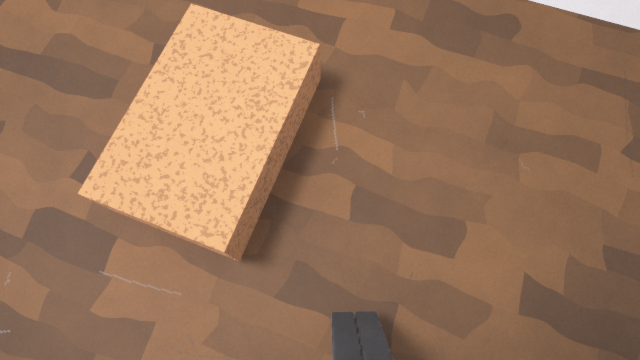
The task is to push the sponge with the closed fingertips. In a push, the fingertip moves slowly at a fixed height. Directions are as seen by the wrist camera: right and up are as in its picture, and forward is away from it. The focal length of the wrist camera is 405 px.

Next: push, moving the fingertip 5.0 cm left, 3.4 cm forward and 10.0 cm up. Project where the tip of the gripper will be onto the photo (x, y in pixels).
(240, 96)

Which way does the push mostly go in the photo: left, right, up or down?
up

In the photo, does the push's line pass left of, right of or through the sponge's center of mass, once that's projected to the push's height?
Right of it

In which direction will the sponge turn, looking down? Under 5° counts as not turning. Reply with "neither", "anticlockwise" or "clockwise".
anticlockwise

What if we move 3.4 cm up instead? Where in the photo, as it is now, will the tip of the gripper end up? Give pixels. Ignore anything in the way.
(354, 248)

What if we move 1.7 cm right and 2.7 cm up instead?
(398, 268)
